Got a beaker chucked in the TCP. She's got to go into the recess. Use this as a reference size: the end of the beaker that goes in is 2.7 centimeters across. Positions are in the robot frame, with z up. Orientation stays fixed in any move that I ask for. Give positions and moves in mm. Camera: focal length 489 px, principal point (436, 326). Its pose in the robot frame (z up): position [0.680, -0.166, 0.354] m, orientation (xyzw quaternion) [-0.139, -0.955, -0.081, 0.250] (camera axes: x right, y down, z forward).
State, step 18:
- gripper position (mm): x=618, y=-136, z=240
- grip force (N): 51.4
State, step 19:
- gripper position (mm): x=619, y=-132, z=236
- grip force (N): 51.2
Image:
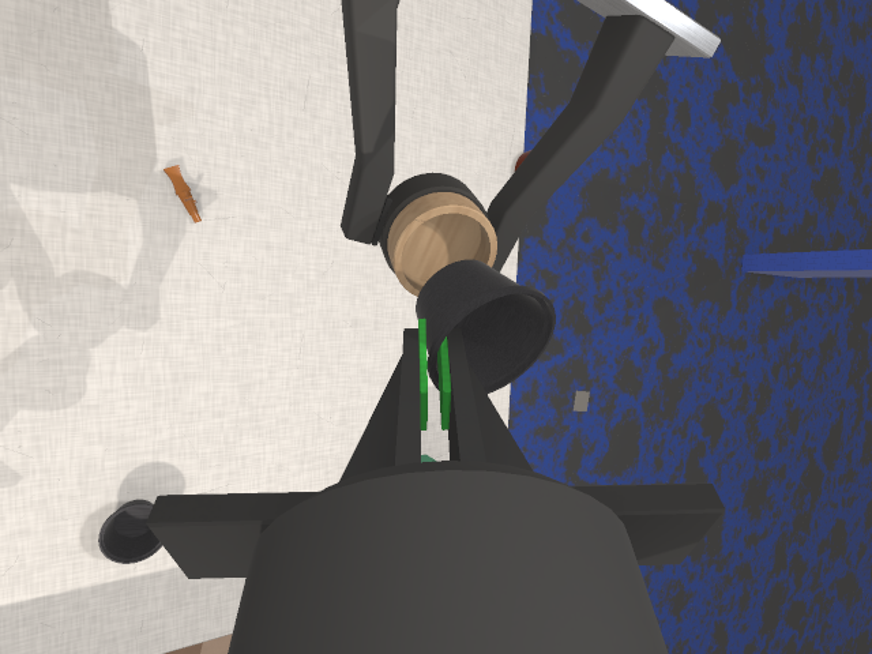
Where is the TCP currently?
x=619, y=-132, z=236
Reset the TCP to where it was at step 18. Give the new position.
x=618, y=-136, z=240
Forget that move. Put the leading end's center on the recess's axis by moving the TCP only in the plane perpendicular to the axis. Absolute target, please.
x=619, y=-138, z=239
